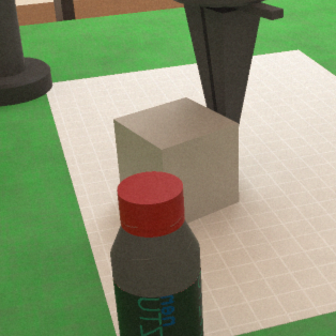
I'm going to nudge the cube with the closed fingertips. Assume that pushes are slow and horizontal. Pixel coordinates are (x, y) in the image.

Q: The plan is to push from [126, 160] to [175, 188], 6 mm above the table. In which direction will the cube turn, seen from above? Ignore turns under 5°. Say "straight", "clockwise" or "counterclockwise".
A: straight

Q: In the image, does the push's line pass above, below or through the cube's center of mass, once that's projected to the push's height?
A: Through it

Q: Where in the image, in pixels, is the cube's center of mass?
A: [177, 161]

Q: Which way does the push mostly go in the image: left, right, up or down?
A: right
